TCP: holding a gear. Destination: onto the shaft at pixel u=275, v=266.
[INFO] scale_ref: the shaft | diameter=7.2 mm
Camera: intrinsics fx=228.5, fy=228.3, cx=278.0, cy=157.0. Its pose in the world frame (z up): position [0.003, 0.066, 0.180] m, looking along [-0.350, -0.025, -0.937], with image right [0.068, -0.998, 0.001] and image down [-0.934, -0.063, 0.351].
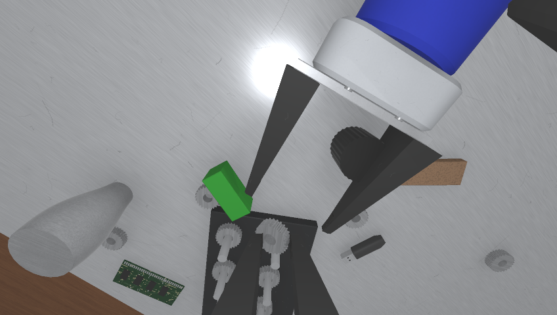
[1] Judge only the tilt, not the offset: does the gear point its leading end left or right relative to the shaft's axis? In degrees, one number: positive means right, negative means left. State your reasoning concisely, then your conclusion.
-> Leading end at [275, 232]
10 mm back along its center line: [268, 242]
If it were straight, that would be at [274, 243]
The difference has a component of 6.9 px left
At about 1.6 px/mm, that's 6.9 / 1.6 = 4.3 mm
Its tail end leans asin(4.3 / 10) = 25° that way, so its leading end points right
Final answer: +25
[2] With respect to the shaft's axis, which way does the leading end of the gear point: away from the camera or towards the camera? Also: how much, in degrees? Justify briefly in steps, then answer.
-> Leading end at [275, 232]
10 mm back along its center line: [268, 242]
If it were straight, that would be at [274, 243]
The difference has a component of 0.3 px away from the camera
At about 1.29 px/mm, that's 0.3 / 1.29 = 0.2 mm
Its tail end leans asin(0.2 / 10) = 1° that way, so its leading end points towards the camera
Final answer: Towards, 1°
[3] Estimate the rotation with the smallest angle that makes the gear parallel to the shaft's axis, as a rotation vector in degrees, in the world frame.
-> [25, 3, 0]
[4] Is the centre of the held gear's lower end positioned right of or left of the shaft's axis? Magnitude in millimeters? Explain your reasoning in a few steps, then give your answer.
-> Leading end at [275, 232], shaft at [275, 266]
Gap along the axis ≈ 14.6 mm
Pushed straight on, it lands at [275, 219]
Its miss has a component of 0.8 px left
Scale that way ≈ 1.32 px/mm
Offset = 0.8 / 1.32 = 0.6 mm
Final answer: Left, 0.6 mm
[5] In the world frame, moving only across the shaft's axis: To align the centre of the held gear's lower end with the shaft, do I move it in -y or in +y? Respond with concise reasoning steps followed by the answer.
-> Move right ≈ 0.6 mm, along [0.05, -1.00, 0.00]
Move away from the camera ≈ 43.9 mm, along [-1.00, -0.05, 0.00]
y: 0.6 × -1.0 + 43.9 × -0.05 = -2.8 mm
Final answer: -y
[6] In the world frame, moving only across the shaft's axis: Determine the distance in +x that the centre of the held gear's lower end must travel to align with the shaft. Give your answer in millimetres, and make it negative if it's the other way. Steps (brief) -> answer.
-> Move right ≈ 0.6 mm, along [0.05, -1.00, 0.00]
Move away from the camera ≈ 43.9 mm, along [-1.00, -0.05, 0.00]
x: 0.6 × 0.05 + 43.9 × -1.0 = -43.9 mm
Final answer: -43.9
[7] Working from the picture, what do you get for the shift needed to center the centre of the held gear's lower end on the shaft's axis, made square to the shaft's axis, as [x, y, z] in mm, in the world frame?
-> [-43.8, -2.8, 0.0]
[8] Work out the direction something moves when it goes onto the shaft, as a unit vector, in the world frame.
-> [0.00, 0.00, -1.00]
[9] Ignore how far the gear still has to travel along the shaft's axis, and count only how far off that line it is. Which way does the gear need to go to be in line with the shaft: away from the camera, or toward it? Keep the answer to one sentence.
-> It needs to go away from the camera.
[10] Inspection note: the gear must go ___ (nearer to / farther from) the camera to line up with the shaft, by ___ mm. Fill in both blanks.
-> Farther from, 43.9 mm
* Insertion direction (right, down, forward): [0.00, -0.35, 0.94]
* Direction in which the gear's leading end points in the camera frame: [0.43, -0.33, 0.84]
